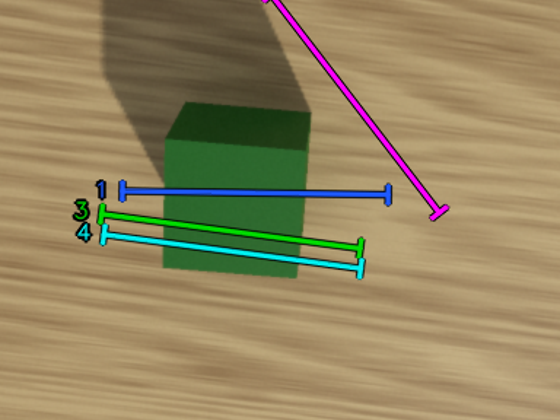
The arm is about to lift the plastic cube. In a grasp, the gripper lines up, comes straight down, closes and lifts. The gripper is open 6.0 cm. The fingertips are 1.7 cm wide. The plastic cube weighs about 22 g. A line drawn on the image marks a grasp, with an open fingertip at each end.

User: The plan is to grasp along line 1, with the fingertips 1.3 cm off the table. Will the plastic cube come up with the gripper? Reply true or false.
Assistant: true
